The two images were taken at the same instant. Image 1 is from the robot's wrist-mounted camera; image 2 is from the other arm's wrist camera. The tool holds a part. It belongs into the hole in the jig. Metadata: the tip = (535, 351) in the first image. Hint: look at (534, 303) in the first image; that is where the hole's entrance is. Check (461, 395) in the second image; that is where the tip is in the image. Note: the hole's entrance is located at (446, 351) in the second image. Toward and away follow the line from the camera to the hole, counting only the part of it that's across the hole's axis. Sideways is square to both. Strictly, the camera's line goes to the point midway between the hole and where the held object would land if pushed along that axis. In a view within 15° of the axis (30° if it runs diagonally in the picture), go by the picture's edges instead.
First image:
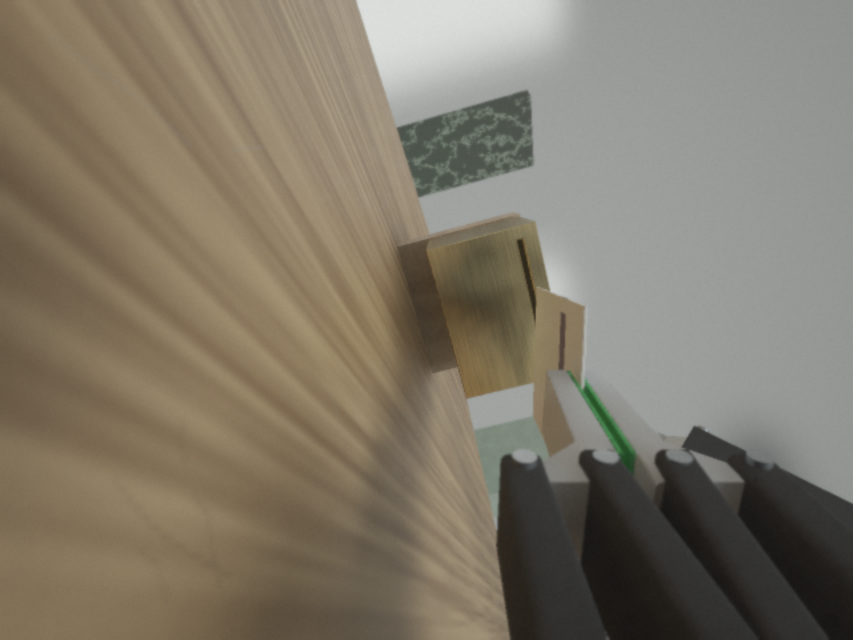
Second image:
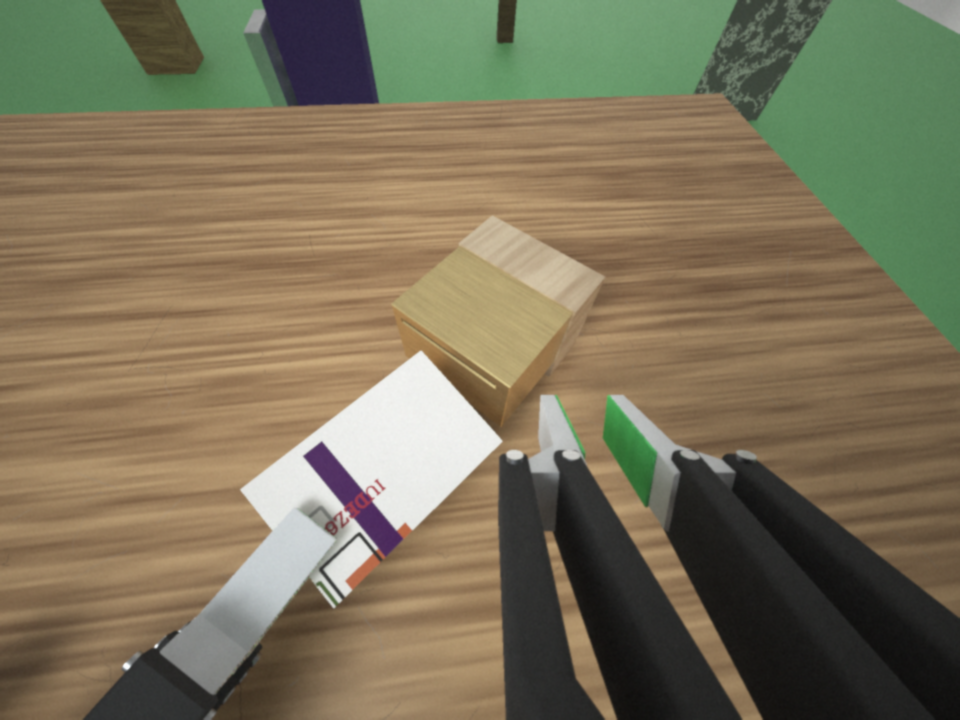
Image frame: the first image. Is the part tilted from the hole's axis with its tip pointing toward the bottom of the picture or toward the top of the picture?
Down
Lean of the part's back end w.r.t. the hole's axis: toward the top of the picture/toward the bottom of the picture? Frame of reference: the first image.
Up
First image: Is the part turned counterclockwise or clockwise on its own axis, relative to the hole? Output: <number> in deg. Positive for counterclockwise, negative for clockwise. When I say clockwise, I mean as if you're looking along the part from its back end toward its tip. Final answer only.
-15
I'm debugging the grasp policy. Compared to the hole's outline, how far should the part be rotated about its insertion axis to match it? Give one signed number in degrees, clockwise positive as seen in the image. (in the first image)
-15°
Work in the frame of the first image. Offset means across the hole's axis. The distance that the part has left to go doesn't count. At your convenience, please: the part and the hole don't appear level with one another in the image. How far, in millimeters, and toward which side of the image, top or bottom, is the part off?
Toward the bottom, 18.4 mm
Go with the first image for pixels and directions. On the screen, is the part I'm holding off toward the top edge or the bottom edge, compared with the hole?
bottom
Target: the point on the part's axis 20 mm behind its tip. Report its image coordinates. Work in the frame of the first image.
(542, 361)
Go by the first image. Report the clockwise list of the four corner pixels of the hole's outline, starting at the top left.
(517, 240), (522, 239), (550, 362), (545, 363)
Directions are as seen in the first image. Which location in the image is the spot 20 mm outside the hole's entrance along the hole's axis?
(542, 313)
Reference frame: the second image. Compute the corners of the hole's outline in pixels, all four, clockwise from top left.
(402, 319), (494, 384), (494, 387), (402, 322)
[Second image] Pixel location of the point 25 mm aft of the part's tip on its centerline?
(417, 432)
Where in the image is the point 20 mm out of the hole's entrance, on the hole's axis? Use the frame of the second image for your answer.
(416, 381)
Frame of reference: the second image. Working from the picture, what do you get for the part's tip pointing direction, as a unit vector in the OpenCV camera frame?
[0.71, -0.60, 0.37]
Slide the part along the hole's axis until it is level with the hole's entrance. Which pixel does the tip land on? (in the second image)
(476, 378)
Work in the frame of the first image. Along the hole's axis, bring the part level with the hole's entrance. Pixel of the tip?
(531, 344)
